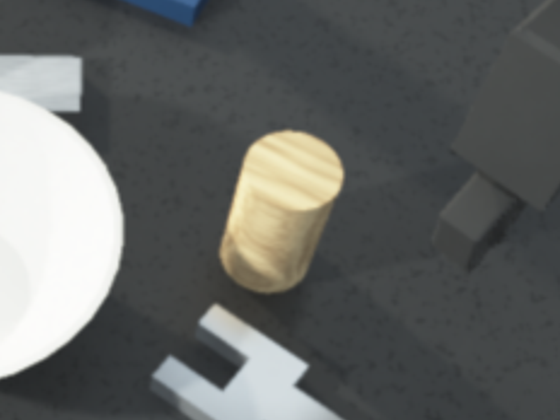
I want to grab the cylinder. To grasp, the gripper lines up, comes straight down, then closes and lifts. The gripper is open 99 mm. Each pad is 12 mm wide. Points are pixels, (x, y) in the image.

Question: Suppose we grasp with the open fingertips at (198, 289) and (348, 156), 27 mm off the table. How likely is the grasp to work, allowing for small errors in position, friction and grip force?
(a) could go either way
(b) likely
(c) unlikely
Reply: b
